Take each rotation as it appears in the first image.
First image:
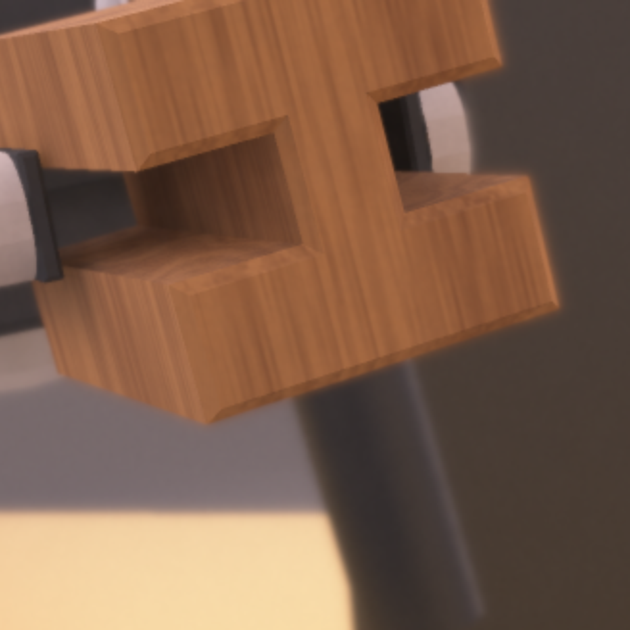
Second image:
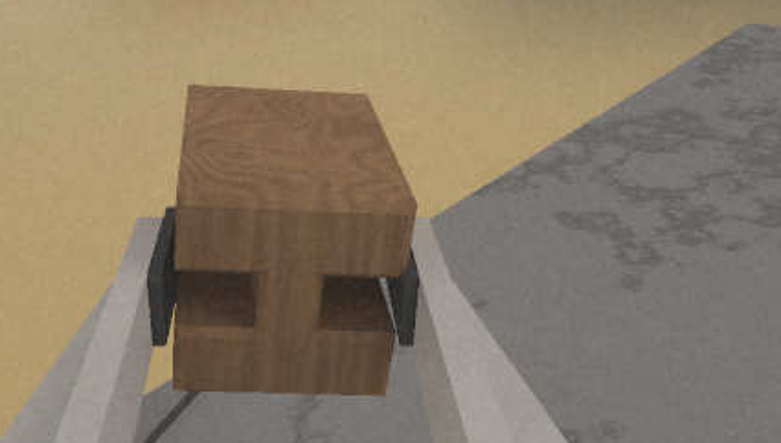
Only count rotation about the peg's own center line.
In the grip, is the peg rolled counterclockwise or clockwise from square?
counterclockwise
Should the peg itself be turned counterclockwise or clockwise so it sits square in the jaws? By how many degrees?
clockwise, 4.4°
